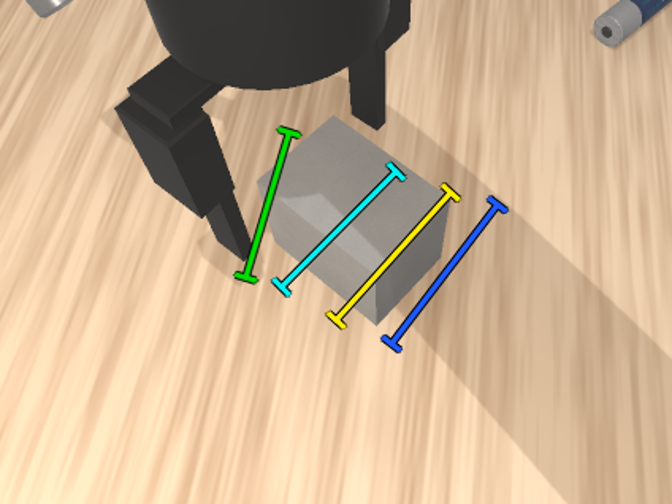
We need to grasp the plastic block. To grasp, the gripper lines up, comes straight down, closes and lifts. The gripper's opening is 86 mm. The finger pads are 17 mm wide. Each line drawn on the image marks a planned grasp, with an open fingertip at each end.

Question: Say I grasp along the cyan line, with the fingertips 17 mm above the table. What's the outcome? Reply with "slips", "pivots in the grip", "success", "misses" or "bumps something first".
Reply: success
